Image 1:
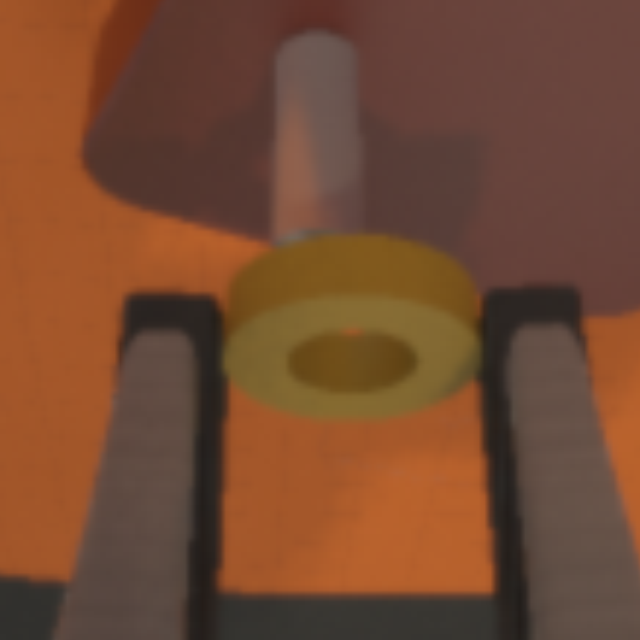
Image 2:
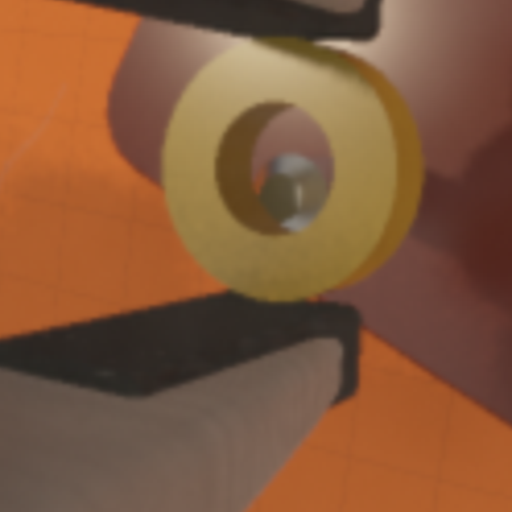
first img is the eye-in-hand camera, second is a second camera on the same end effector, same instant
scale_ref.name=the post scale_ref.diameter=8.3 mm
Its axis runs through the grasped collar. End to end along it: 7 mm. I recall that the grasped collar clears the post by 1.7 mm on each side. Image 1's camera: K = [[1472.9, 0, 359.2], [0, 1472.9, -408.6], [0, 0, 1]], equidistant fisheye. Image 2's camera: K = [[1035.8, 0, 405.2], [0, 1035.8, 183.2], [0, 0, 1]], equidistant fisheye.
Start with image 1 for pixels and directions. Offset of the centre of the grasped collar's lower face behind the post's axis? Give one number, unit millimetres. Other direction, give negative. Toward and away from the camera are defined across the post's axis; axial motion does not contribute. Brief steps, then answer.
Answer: Image 1: leading end at [351, 301], post at [317, 269]
Image 2: leading end at [307, 168], post at [280, 197]
Let g be the gap along the axis, d the offset away from image 1's camera, and s the offset to the right in image 1
s ≈ 3.1 mm
In image 1 it looks 3.0 mm out along the axis: 0.83 g + 0.56 d - 0.01 s = 3.0
In image 2 it looks -2.6 mm out along the axis: 0.46 g - 0.88 d - 0.14 s = -2.6
Solving: g = 1.5 mm, d = 3.2 mm
So: +3.2

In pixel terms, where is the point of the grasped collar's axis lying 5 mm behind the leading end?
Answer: [352, 346]

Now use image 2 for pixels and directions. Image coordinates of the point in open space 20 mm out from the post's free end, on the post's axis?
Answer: [161, 205]

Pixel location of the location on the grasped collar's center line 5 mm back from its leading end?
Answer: [282, 168]

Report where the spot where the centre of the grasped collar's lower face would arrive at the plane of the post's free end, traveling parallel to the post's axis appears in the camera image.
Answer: [313, 168]

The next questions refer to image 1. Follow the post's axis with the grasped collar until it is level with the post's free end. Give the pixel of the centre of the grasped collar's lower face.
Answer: [351, 288]

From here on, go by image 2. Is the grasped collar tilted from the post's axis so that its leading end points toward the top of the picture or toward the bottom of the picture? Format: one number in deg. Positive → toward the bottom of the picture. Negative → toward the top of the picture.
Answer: 0
